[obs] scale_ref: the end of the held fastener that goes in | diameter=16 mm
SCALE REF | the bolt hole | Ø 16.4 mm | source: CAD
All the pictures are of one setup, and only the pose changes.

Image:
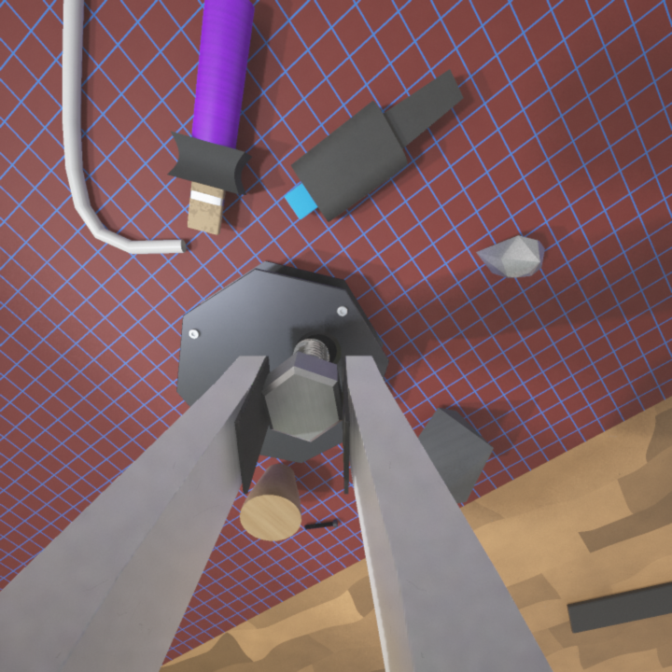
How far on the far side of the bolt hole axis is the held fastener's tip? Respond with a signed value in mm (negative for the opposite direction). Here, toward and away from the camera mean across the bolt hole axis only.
0.8

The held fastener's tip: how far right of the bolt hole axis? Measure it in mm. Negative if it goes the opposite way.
-2.9

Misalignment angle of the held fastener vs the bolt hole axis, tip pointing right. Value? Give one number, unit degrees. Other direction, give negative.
0

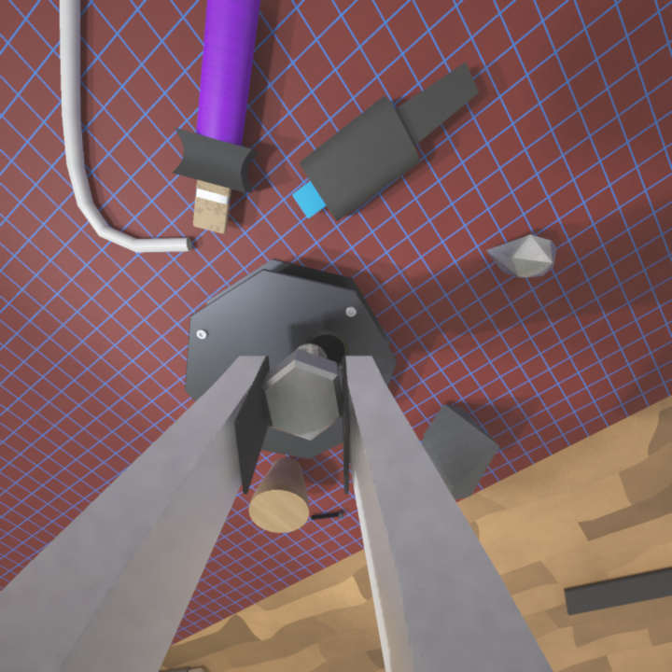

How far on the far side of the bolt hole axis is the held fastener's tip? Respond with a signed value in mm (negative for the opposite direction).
3.8

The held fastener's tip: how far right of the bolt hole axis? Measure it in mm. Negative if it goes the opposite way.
-7.0

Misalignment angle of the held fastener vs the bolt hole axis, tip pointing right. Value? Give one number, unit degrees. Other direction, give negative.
0

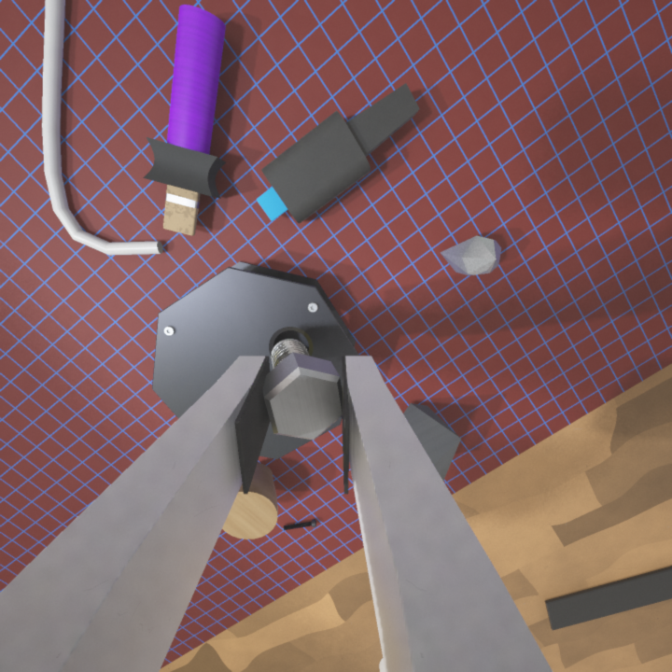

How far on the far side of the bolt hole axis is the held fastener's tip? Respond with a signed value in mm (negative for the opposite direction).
0.0

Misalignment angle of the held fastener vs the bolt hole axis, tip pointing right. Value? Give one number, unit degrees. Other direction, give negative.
-14

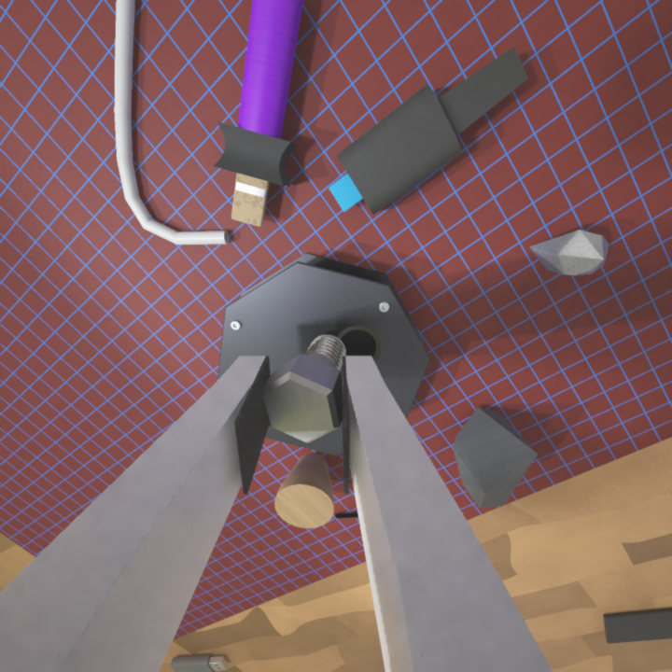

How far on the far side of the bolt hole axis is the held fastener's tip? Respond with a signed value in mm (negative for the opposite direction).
2.2

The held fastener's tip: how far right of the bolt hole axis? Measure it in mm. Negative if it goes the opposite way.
-12.2

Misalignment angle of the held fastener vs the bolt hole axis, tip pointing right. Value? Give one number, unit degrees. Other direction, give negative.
7

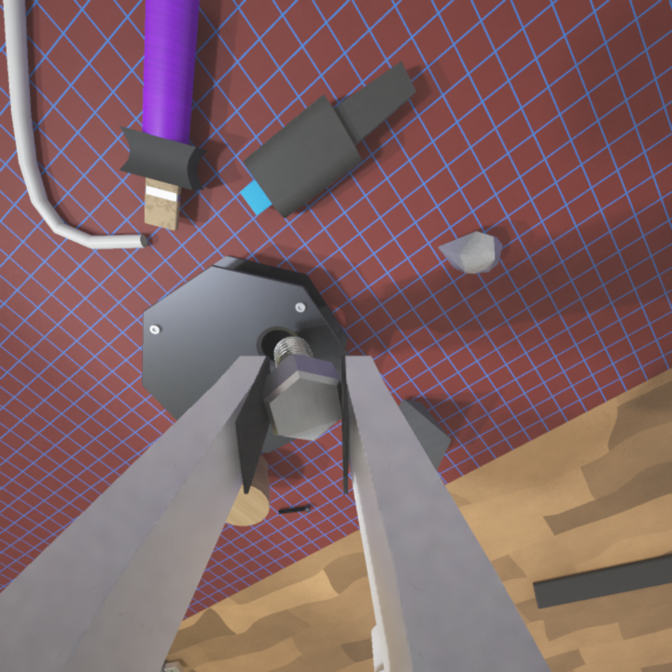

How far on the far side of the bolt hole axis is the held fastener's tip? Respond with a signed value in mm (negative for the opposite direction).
-2.4

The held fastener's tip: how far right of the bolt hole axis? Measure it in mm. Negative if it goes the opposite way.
6.1

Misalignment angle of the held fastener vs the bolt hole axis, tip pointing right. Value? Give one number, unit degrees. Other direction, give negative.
-13
